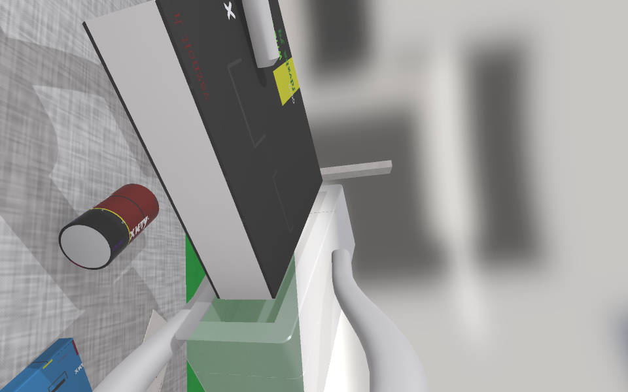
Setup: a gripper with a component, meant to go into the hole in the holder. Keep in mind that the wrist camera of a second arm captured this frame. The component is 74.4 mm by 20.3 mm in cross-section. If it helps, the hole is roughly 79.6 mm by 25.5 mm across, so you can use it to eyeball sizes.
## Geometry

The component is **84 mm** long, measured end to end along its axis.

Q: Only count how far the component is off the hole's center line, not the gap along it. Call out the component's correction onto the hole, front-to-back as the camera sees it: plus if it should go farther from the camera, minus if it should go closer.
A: -4.3 mm
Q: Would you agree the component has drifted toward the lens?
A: No
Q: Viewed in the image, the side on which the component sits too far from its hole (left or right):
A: Right
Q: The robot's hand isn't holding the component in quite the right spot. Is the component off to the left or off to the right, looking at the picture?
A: It's off to the right.
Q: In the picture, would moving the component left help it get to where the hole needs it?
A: Yes
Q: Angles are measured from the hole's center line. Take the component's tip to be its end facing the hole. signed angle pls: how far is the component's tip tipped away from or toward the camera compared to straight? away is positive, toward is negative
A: +2°
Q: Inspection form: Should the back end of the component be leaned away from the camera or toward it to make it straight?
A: The back end should be leaned 2° away from the camera.
